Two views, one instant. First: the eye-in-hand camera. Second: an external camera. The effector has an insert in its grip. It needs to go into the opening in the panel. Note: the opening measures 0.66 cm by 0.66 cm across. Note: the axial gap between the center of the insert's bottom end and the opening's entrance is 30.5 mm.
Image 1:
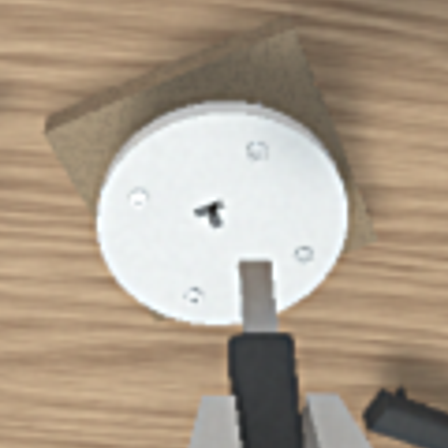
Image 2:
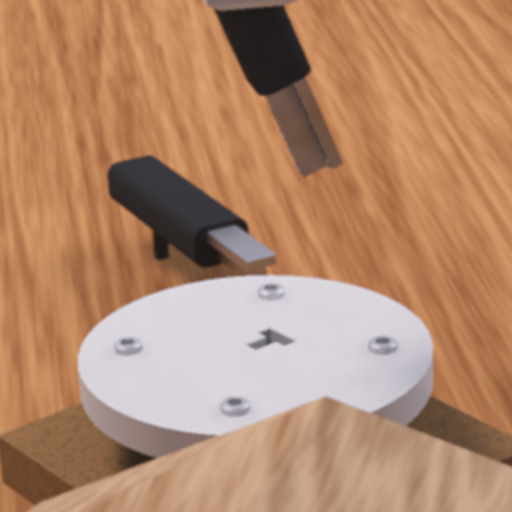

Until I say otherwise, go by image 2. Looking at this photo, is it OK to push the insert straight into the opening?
Not yet. Swing the insert's back end 20° to the right and 6° away from the viewer, pivoting on its tip. Twist it 25° anticlockwise, as seen from its back end. Move the insert 9.1 mm to the left and 3.5 mm away from the viewer. Then slide it straight in.
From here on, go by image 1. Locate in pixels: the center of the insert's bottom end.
[253, 267]
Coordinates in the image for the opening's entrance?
[213, 216]
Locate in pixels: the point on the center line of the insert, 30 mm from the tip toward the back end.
[265, 412]
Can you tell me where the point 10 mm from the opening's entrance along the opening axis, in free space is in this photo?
[215, 241]
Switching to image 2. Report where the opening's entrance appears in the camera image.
[267, 340]
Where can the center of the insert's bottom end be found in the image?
[319, 166]
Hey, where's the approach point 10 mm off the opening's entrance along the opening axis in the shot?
[264, 283]
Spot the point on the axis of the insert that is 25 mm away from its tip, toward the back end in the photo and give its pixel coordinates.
[255, 23]
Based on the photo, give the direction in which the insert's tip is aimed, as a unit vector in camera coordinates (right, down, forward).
[0.41, 0.78, 0.47]
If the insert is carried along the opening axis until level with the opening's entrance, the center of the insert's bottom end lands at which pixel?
[325, 348]
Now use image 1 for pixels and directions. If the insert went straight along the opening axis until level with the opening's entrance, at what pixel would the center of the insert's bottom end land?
[240, 185]
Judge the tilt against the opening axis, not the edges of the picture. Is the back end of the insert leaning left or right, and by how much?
Left, 2°
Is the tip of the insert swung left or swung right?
It's swung right.
